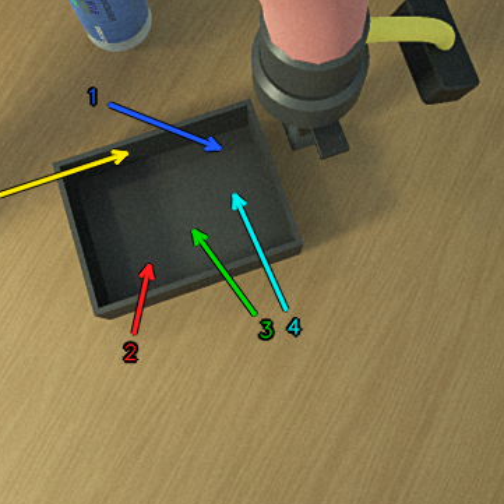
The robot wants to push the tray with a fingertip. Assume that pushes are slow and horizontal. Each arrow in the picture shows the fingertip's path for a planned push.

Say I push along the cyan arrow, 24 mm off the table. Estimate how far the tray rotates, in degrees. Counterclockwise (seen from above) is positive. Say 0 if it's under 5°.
28
